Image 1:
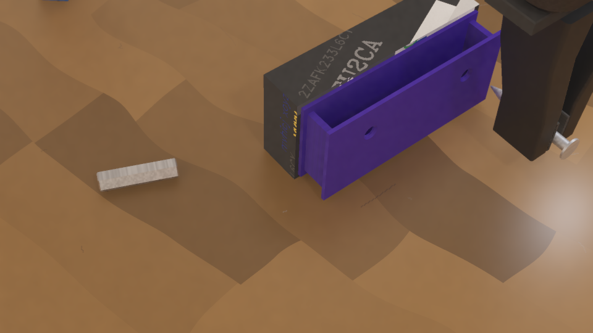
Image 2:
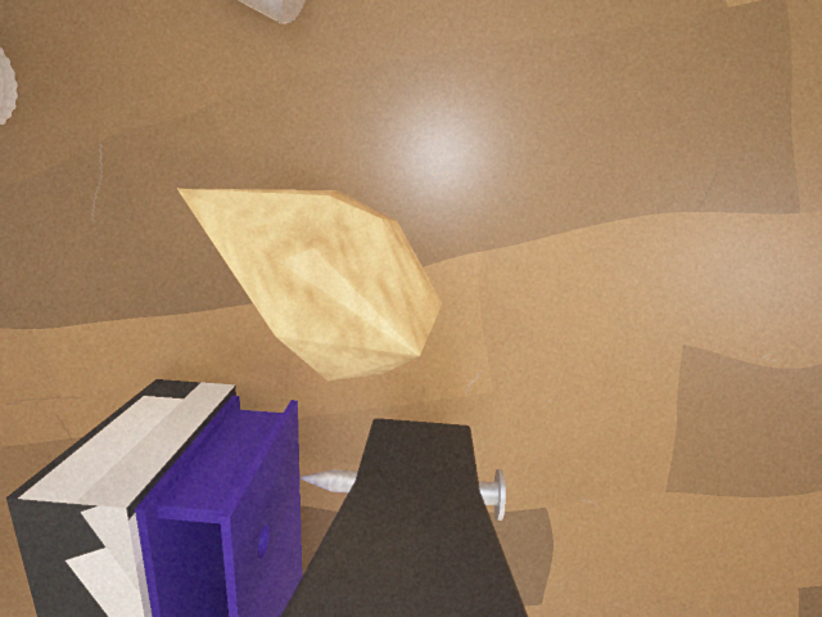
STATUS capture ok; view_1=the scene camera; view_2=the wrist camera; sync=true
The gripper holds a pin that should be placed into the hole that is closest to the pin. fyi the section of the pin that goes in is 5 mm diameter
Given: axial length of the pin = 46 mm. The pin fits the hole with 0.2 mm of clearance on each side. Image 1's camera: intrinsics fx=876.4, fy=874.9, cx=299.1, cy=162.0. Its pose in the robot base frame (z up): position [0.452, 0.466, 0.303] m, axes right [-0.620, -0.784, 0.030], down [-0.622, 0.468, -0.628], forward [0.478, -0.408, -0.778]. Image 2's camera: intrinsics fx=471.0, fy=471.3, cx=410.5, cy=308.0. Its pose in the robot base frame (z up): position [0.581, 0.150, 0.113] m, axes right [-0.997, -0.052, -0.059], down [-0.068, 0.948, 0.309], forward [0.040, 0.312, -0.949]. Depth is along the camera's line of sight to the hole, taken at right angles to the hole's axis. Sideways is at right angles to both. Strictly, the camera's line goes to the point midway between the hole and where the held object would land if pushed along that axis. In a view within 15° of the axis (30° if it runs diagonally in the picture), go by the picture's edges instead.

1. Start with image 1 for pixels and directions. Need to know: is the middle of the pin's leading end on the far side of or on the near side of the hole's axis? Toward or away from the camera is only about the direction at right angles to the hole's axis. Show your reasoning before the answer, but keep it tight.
Image 1: tip at (490, 86), hole at (466, 75)
Image 2: tip at (301, 477), hole at (263, 540)
Let g be the gap along the axis, d the offset away from image 1's camera, and s the offset downward in image 1
s ≈ -2.9 mm
In image 1 it looks 11.5 mm out along the axis: 0.91 g + 0.41 d = 11.5
In image 2 it looks -13.7 mm across the axis (down is positive): -1.0 d + 0.06 s = -13.7
Solving: g = 6.5 mm, d = 13.5 mm
So: Far side
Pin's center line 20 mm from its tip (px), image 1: (523, 112)
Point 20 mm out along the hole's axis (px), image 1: (499, 101)
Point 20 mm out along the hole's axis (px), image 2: (352, 548)
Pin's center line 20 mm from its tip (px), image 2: (386, 484)
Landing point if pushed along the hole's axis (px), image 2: (274, 475)
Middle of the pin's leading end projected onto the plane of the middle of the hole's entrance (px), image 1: (480, 77)
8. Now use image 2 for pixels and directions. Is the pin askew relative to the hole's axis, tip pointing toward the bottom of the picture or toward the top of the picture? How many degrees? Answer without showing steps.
0°
